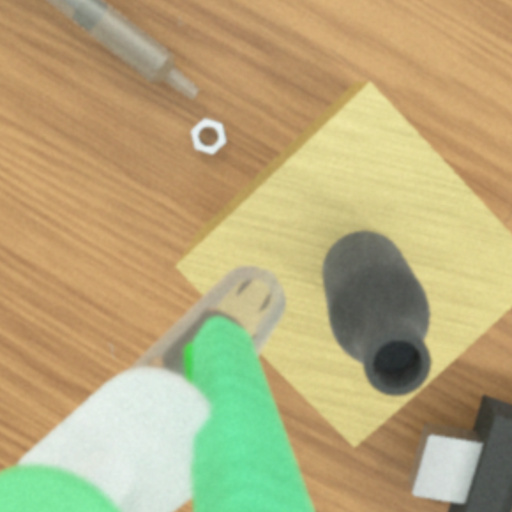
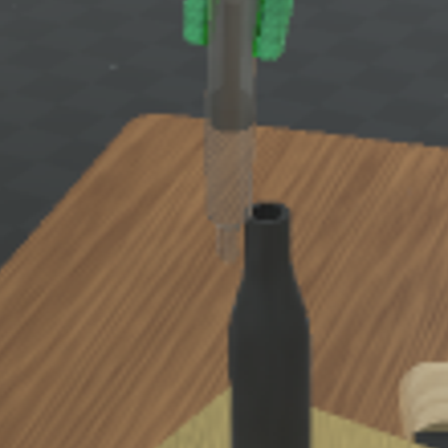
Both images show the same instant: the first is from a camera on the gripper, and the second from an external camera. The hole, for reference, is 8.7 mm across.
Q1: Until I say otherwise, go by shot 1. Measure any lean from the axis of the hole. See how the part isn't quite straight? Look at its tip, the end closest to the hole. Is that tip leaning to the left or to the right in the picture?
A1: Right
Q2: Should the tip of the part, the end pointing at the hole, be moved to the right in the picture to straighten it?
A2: No
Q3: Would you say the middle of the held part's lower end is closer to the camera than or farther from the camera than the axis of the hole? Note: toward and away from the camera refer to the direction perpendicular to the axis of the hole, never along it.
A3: closer
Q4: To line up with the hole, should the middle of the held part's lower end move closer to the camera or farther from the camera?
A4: farther
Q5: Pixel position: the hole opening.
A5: x=397, y=364
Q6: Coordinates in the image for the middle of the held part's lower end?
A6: x=264, y=281
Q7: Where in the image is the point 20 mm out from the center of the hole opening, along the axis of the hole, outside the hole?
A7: x=411, y=403
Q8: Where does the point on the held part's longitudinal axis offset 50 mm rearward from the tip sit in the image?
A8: x=191, y=373
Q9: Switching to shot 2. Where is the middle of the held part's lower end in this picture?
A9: x=228, y=257
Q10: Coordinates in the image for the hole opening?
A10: x=267, y=212
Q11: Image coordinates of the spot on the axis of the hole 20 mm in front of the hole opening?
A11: x=266, y=140
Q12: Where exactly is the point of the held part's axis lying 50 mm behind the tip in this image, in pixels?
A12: x=231, y=80
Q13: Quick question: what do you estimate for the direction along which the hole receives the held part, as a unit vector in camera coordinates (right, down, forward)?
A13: [0.02, 0.93, 0.36]
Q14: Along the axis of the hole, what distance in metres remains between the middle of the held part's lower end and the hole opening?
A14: 0.0015 m
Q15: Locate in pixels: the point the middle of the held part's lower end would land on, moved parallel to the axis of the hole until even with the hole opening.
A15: x=228, y=263
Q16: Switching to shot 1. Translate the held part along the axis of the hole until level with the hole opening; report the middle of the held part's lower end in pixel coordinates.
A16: x=265, y=280
